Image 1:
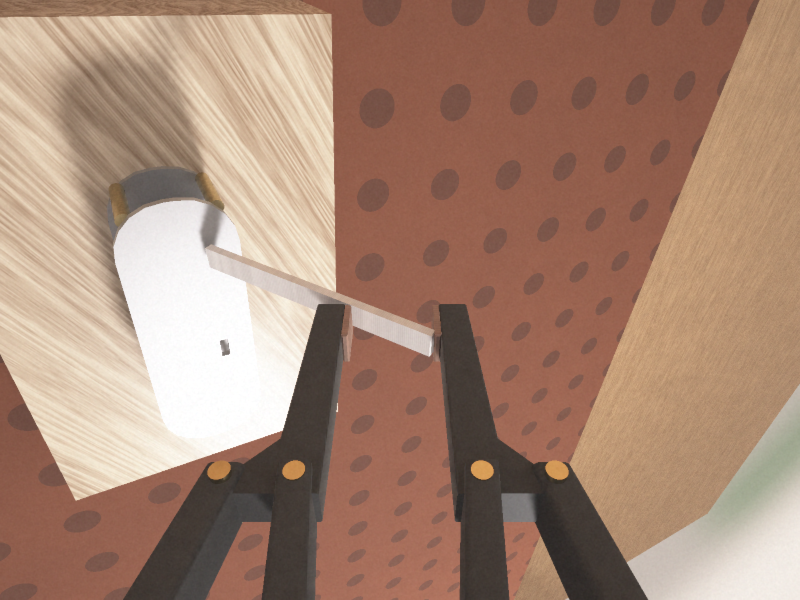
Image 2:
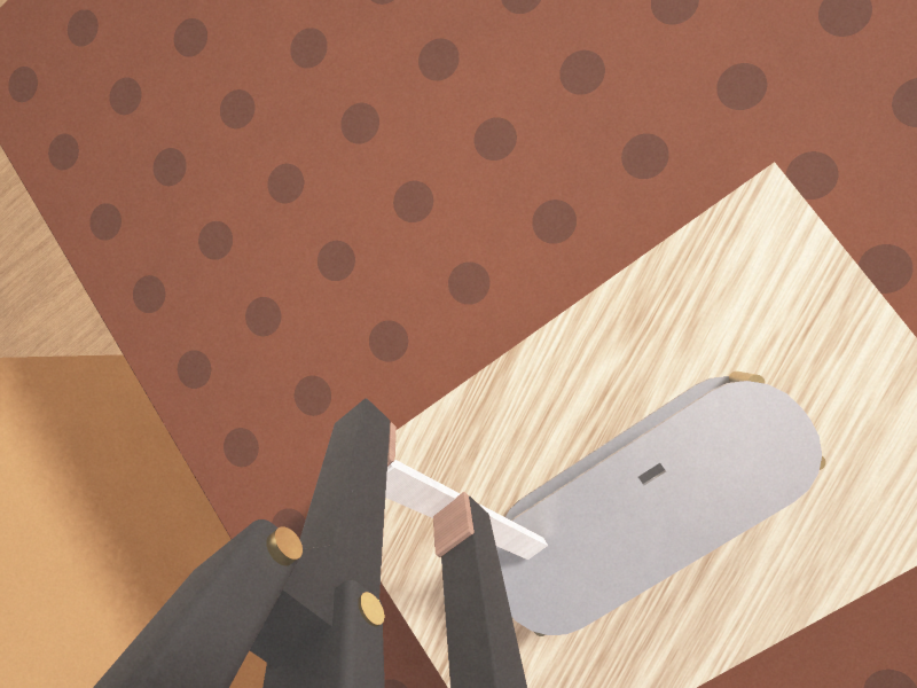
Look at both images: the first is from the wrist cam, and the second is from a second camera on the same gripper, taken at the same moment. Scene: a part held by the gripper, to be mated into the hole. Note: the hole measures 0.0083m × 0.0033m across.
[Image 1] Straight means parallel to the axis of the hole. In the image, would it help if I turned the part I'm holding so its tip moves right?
Yes
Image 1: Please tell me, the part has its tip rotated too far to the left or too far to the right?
Too far to the left.
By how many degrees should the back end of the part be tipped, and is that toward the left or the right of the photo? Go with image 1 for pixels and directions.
33°, toward the left.
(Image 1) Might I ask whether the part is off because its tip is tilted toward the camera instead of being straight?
Yes
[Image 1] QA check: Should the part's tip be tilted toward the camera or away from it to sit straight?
The tip should be tilted 6° away from the camera.
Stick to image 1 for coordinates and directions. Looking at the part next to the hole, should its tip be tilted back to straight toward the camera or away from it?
Its tip should be tilted back away from the camera.
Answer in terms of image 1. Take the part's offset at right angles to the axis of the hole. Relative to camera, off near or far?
Near
